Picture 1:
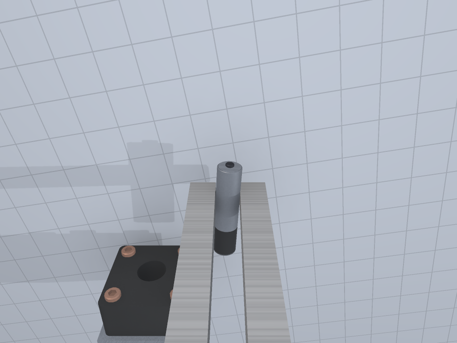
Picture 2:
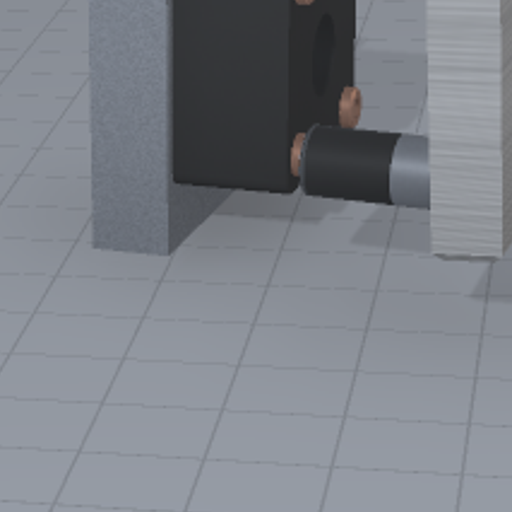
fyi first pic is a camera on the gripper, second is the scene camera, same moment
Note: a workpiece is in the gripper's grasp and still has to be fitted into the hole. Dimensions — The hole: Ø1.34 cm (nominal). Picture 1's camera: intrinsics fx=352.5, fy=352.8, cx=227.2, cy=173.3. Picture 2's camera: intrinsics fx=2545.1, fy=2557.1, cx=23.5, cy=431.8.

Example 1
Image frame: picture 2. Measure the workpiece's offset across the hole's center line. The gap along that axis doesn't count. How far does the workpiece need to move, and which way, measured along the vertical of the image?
16.0 mm toward the top

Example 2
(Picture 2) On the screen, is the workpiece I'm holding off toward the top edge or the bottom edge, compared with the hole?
bottom

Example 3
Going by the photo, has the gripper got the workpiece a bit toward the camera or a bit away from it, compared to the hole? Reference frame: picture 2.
A bit toward the camera, 30.7 mm.

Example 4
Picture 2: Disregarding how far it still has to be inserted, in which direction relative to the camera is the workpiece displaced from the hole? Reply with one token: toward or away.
toward

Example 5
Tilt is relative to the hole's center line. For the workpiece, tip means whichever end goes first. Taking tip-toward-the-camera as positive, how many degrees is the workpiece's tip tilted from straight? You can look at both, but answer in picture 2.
-2.9 degrees

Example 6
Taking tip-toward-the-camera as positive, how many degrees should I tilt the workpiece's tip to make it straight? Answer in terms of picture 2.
2.9 degrees
